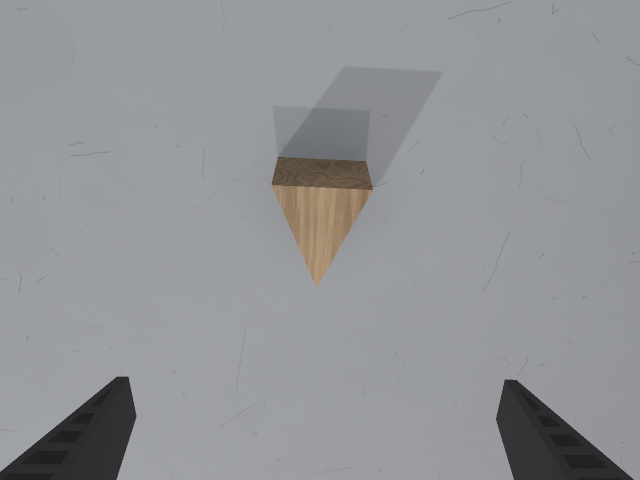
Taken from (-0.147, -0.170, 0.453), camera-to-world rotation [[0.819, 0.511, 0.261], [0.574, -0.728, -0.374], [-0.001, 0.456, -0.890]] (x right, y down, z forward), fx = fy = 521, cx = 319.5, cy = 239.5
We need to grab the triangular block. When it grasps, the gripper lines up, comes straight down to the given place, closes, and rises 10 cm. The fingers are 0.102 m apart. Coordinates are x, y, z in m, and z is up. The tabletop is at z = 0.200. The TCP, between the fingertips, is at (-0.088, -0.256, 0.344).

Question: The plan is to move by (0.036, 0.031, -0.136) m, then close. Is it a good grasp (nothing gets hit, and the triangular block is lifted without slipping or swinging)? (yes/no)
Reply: no
